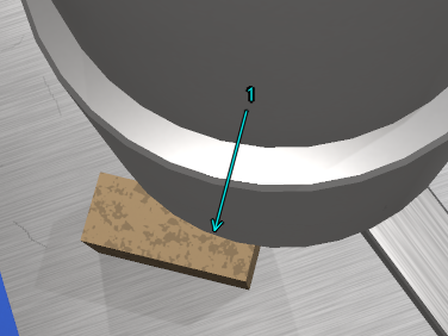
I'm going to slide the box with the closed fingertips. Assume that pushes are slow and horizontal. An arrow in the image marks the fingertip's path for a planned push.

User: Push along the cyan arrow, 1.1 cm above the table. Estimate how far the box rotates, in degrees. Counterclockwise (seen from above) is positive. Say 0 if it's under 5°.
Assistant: -29
